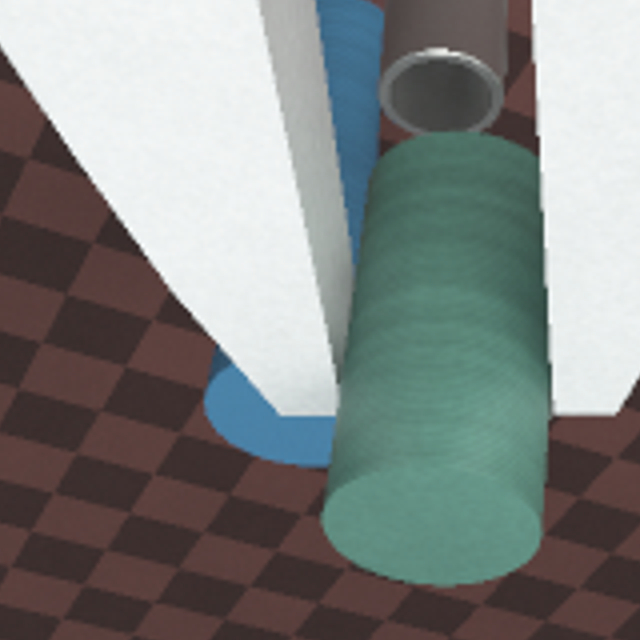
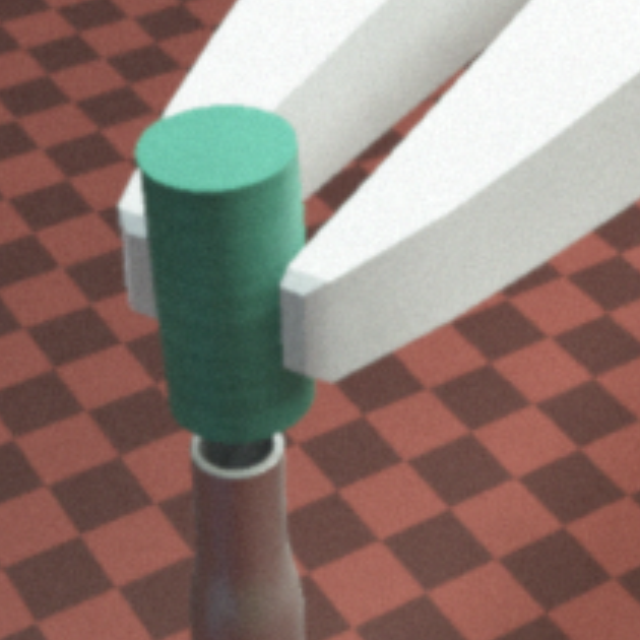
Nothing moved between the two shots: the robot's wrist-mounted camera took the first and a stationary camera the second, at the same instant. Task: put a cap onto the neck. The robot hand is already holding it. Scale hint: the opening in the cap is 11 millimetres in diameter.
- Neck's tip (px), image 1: (440,97)
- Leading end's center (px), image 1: (465,195)
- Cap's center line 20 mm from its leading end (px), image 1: (445,400)
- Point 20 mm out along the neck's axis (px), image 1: (429,288)
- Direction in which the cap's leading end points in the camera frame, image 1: [0.03, -0.81, 0.59]
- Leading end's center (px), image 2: (242,395)
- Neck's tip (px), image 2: (236,444)
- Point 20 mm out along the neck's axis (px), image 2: (228,299)
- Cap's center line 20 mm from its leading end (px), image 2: (226,240)
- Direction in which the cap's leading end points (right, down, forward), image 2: [0.02, 0.83, 0.56]
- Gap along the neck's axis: 9 mm
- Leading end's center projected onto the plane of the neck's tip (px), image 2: (245,460)
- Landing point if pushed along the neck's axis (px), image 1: (469,111)
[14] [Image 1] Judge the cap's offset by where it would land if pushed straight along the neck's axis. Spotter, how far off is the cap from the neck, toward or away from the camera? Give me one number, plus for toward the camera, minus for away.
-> -1 mm
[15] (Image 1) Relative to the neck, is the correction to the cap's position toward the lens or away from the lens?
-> Toward the lens
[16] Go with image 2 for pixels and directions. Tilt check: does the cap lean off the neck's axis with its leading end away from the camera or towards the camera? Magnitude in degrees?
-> 1 degree towards
